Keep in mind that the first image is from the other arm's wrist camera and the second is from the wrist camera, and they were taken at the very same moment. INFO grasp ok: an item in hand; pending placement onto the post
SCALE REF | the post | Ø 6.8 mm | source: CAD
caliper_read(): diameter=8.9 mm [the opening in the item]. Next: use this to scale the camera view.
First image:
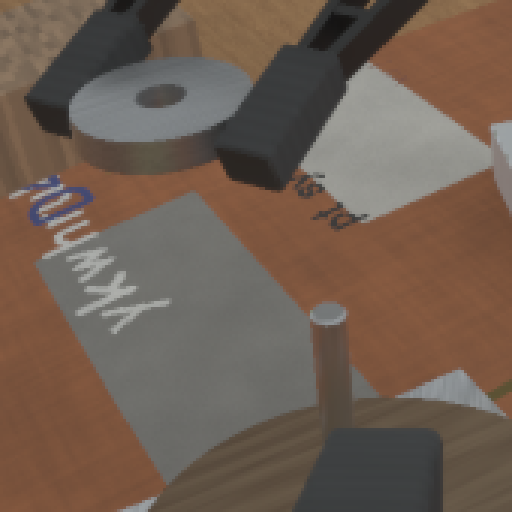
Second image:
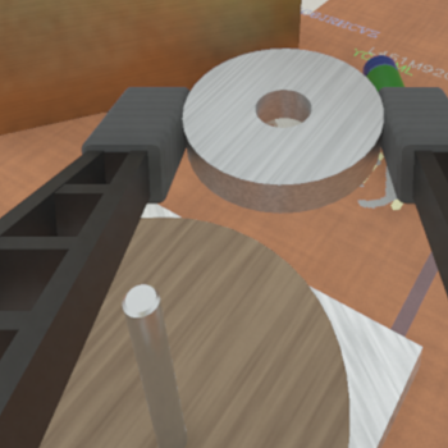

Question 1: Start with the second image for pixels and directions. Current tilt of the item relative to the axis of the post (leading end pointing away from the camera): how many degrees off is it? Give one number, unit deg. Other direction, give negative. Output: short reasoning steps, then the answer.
If it were straight, the item would be seen about 46° from end-on
It's seen about 46° from end-on
Its rear end leans 46 - 46 = 0°
So: 0
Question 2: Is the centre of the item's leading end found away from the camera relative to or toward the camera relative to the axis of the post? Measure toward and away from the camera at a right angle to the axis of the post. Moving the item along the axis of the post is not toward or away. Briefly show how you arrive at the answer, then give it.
The second image: leading end at [283, 137], post at [140, 298]
The first image: leading end at [164, 129], post at [328, 311]
Let g be the gap along the axis, d the offset away from the second image's camera, and s the offset to the right in the second image
s ≈ 27.1 mm
In the second image it looks 16.3 mm out along the axis: 0.57 g + 0.81 d - 0.15 s = 16.3
In the first image it looks 32.8 mm out along the axis: 0.8 g - 0.56 d + 0.22 s = 32.8
Solving: g = 34.3 mm, d = 1.0 mm
So: away
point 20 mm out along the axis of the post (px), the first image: [321, 216]
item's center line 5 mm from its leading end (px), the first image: [161, 102]
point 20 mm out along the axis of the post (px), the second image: [124, 226]
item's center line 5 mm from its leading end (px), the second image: [283, 113]
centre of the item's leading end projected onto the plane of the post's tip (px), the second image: [285, 267]
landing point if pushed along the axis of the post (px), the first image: [189, 292]
